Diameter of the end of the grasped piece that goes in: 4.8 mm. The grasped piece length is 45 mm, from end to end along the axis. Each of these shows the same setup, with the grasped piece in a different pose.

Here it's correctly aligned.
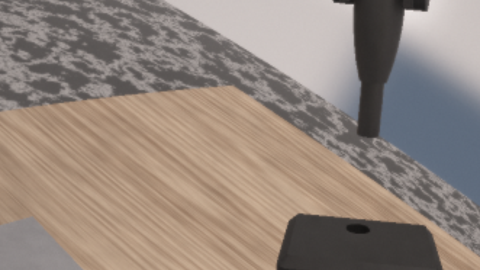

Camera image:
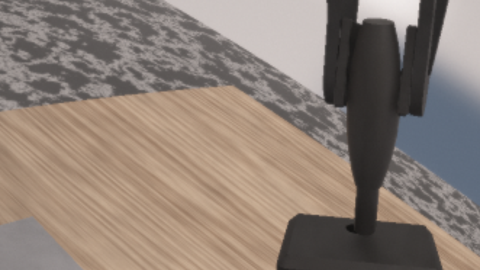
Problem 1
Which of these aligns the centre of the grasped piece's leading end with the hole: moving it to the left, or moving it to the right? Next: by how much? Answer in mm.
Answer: left, 1.5 mm
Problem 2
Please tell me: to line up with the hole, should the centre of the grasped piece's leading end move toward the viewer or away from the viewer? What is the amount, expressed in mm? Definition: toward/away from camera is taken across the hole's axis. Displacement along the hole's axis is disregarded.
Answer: away, 3.9 mm
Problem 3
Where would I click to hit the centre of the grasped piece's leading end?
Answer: (364, 229)
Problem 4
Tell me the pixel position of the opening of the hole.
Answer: (357, 228)

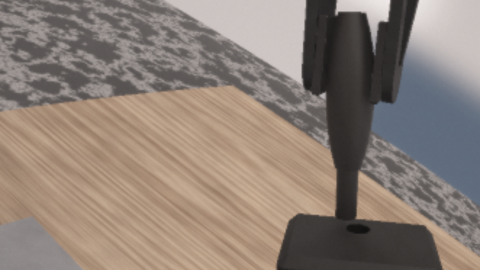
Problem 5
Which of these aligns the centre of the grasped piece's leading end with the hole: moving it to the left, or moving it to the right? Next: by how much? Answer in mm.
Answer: right, 3.0 mm
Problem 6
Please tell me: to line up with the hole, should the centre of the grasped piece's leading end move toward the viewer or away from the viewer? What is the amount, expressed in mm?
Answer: toward, 1.2 mm
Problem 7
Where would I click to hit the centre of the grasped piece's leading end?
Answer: (345, 216)
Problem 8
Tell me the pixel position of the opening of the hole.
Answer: (357, 228)
